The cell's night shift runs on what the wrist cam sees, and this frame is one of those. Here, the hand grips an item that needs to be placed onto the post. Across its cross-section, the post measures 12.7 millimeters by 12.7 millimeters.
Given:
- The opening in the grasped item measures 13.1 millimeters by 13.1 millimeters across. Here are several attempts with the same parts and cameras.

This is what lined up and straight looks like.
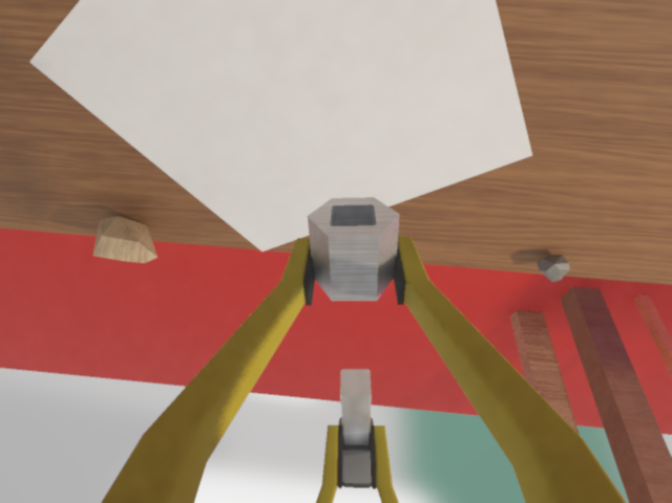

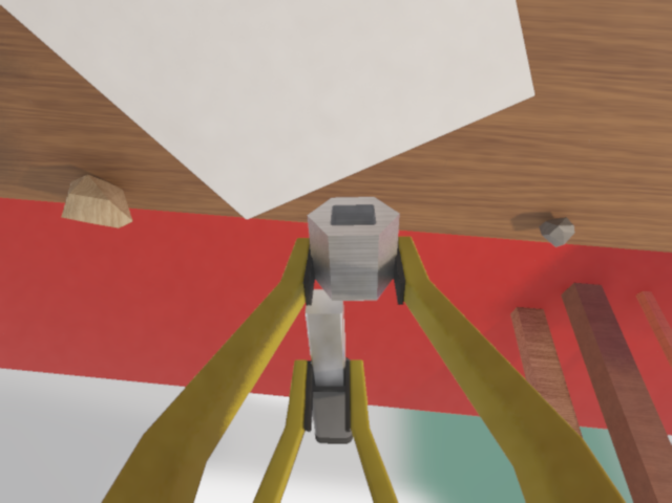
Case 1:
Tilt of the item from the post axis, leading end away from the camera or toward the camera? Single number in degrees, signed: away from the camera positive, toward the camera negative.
0.0

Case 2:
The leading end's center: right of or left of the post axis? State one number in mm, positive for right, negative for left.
10.4

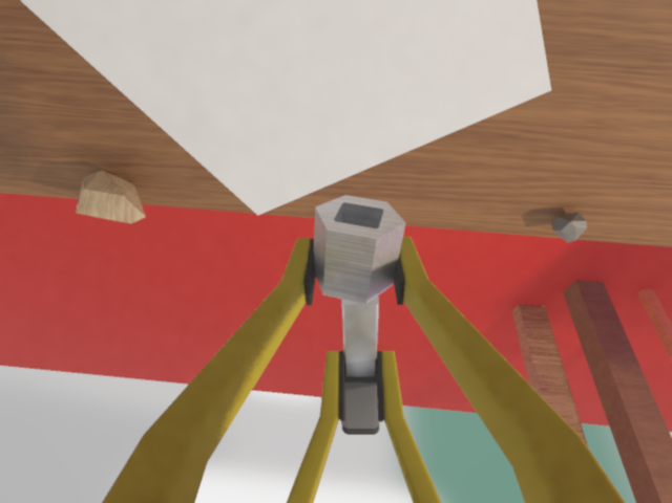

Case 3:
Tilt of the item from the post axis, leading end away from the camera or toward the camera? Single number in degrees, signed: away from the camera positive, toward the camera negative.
-0.4

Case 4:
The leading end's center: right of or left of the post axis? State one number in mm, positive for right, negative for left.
-2.6

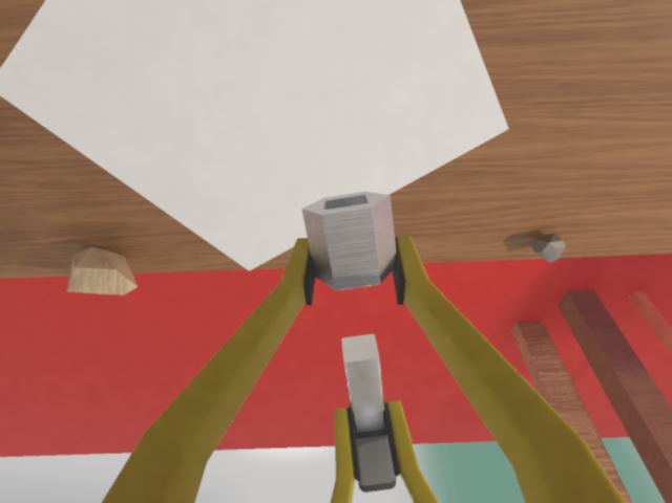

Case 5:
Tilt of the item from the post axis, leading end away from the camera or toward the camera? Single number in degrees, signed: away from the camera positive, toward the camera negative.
-8.1

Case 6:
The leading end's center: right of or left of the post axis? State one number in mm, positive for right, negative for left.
1.9

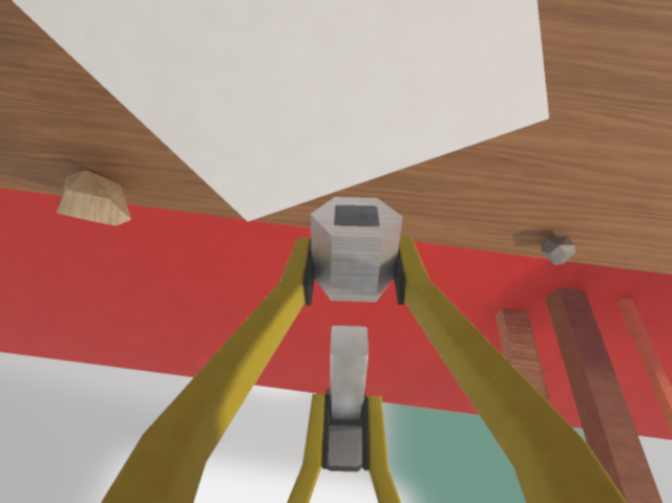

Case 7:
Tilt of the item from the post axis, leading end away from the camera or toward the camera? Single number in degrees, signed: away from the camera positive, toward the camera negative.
-0.5

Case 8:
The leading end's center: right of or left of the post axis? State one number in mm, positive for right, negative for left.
0.1

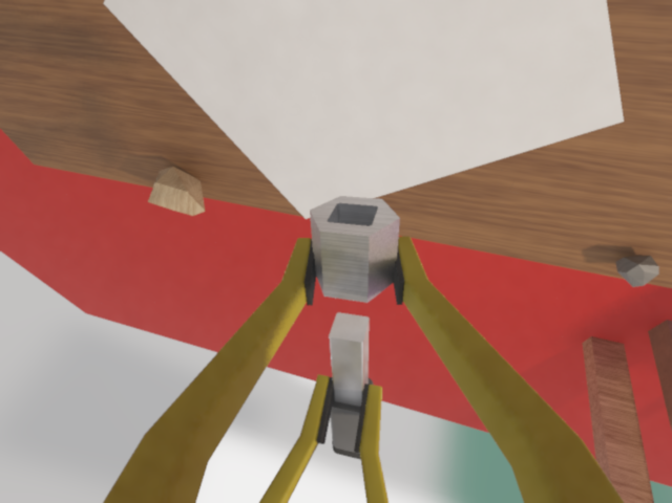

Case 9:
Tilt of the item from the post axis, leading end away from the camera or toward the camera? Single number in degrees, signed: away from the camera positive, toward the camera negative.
-1.1

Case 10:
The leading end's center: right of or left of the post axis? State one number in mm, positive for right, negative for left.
1.8

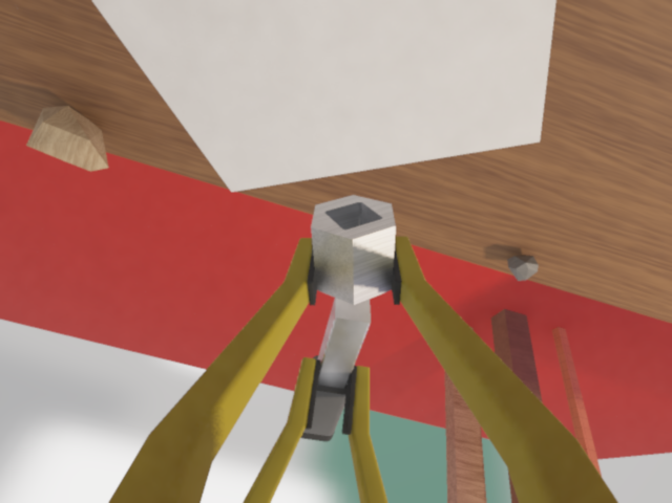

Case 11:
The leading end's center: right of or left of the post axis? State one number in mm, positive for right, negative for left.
-2.8

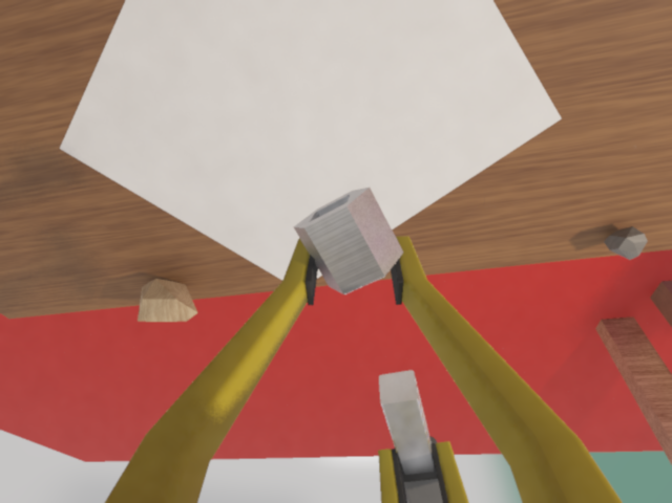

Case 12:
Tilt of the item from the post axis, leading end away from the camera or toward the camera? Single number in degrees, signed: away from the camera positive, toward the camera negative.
-9.1
